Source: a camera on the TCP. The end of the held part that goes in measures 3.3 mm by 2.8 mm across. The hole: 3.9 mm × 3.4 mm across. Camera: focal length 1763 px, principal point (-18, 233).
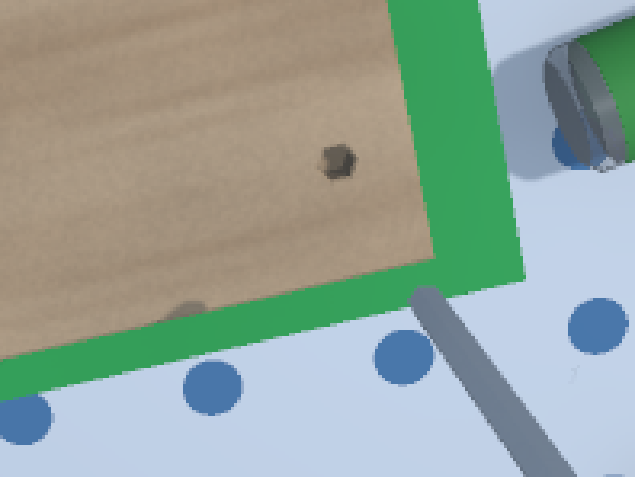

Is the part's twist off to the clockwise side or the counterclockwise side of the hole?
clockwise

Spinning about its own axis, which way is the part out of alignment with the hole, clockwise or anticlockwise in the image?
It's out clockwise.

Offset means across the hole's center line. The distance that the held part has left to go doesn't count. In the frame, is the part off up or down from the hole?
down

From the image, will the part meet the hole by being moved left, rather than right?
Yes

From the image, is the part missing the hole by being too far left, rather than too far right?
No

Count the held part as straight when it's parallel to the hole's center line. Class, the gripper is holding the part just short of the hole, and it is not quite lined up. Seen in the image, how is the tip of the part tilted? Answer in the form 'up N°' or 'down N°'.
up 3°
